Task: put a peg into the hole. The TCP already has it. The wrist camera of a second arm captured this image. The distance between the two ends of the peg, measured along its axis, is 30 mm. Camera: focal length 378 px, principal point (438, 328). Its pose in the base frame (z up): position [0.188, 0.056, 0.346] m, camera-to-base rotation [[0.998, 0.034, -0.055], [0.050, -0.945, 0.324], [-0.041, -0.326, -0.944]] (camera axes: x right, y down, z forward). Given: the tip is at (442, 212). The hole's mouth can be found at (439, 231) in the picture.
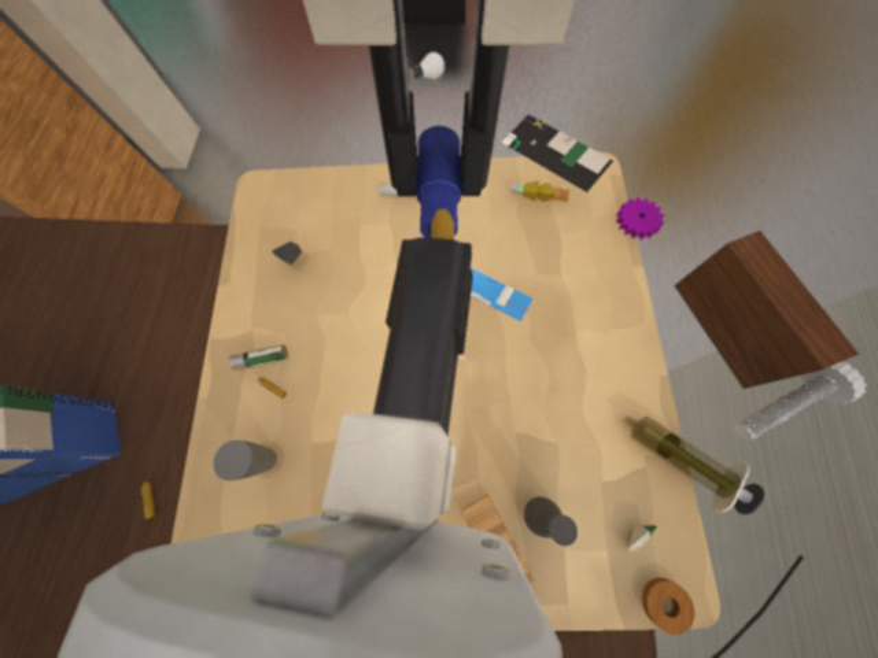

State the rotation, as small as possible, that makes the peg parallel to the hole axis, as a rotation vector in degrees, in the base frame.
[0, 0, 0]
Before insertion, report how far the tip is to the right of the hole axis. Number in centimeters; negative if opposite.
+0.12
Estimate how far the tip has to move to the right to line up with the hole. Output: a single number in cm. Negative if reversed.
-0.12
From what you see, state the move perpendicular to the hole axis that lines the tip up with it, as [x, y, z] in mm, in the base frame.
[-1.6, -0.5, -11.8]
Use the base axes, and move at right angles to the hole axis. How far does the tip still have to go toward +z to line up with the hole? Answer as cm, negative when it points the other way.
-1.18
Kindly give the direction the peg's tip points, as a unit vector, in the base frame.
[-0.05, 1.00, -0.03]
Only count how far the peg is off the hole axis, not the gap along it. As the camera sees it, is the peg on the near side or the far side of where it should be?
the near side
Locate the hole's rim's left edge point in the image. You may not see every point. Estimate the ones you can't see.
(427, 231)
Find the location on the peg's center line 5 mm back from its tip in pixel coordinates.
(442, 226)
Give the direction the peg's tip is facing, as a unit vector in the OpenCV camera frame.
[0.00, -0.93, 0.36]
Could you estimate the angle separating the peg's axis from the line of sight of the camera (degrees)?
52°
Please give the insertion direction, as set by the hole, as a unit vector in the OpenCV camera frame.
[0.00, -0.93, 0.36]
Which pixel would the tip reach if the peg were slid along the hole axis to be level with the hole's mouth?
(442, 208)
